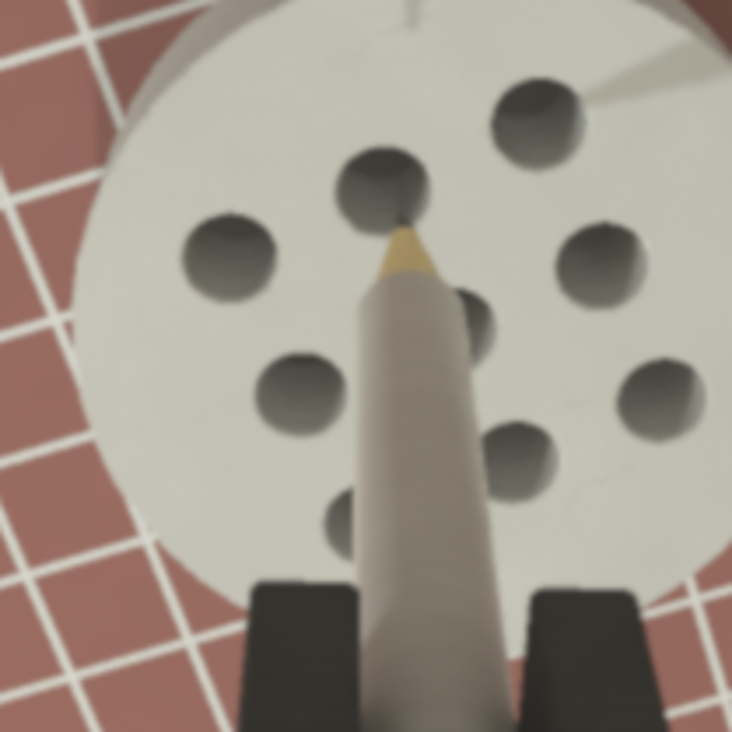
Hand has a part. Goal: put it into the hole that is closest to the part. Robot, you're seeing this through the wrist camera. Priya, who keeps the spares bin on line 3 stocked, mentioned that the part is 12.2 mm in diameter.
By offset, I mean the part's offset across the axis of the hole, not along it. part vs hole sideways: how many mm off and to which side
2.2 mm, right

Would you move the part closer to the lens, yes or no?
No

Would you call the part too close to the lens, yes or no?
Yes

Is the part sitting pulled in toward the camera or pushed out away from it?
Pulled in toward the camera, 2.8 mm.

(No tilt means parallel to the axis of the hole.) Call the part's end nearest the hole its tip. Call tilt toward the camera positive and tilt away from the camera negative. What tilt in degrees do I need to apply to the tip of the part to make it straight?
-2°
